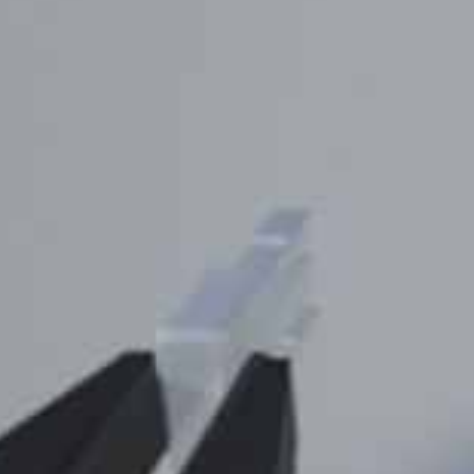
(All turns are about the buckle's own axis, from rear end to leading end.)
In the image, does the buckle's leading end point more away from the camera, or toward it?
away
